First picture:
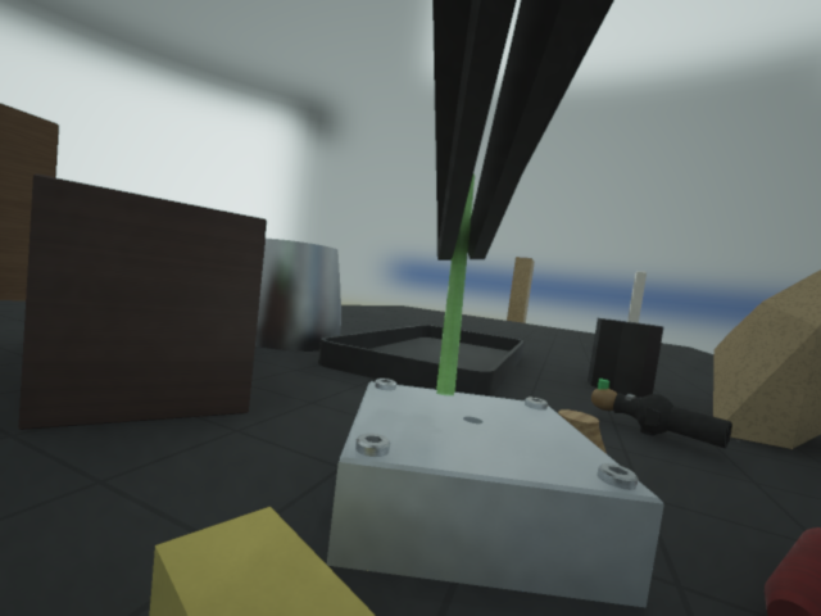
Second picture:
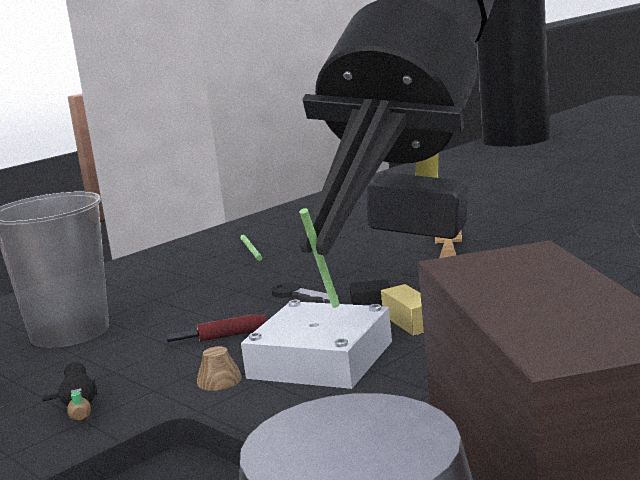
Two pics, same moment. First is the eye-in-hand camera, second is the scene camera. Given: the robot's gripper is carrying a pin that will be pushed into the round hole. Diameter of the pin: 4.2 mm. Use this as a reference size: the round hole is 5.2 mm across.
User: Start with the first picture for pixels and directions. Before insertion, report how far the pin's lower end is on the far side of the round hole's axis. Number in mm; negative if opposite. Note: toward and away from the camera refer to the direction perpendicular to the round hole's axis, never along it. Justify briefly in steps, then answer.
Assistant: The first picture: tip at (445, 394), round hole at (473, 420)
The second picture: tip at (335, 305), round hole at (314, 325)
Let g be the gap along the axis, d the offset away from the first picture's camera, and s the offset to the right in the first picture
s ≈ -7.4 mm
In the first picture it looks 4.4 mm out along the axis: 0.95 g + 0.3 d + 0.01 s = 4.4
In the second picture it looks 12.1 mm across the axis (right is positive): -0.6 d - 0.8 s = 12.1
Solving: g = 8.0 mm, d = -10.3 mm
Answer: -10.3
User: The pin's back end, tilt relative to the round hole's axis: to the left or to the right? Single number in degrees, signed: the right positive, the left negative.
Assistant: -3
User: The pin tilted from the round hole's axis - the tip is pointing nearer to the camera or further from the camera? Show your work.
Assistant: If it were straight, the pin would be seen about 75° from end-on
It's seen about 96° from end-on
Its back end leans 96 - 75 = 21° further from the camera, so its tip points nearer to the camera
Answer: nearer
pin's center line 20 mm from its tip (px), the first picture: (453, 313)
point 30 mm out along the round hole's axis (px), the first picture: (489, 304)
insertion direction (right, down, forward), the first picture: [-0.12, 0.99, 0.07]
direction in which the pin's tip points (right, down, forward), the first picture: [-0.14, 0.95, -0.29]
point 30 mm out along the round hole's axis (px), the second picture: (307, 269)
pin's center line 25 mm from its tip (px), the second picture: (322, 267)
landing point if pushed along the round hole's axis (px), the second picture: (337, 319)
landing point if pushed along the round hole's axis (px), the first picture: (440, 428)
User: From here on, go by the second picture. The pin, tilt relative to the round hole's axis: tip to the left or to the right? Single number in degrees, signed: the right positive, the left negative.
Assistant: +10
